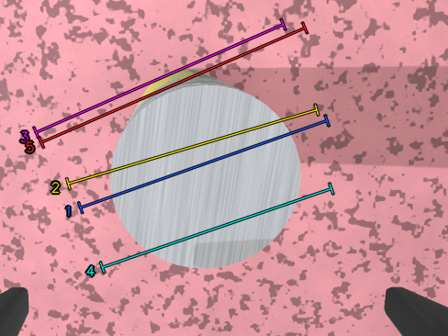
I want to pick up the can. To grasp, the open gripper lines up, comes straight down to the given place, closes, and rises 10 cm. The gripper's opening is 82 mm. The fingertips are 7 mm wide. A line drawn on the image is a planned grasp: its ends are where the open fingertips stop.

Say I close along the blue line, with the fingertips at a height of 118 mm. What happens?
It's held firmly, and lifts cleanly.
